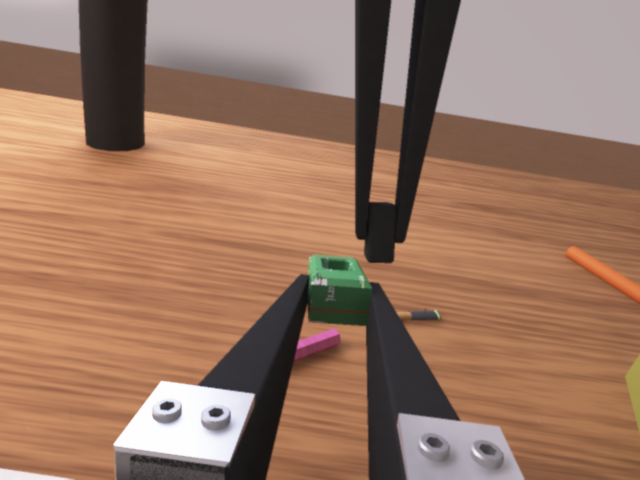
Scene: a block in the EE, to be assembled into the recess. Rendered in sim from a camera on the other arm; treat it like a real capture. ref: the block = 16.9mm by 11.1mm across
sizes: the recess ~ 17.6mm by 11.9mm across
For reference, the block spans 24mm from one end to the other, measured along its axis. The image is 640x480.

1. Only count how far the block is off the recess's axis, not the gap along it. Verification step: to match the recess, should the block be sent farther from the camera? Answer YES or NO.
NO

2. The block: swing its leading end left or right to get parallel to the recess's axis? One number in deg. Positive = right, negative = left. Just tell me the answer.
-4

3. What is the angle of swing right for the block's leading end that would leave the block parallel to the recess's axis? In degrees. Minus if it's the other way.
-4
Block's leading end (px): (378, 259)
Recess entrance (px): (337, 264)
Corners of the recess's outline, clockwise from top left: (321, 257), (349, 259), (354, 270), (324, 268)
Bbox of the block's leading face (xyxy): [365, 256, 391, 263]
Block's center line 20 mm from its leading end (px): (380, 212)
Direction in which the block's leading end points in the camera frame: [-0.02, 0.99, 0.14]
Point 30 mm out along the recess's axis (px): (344, 191)
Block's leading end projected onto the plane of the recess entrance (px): (377, 265)
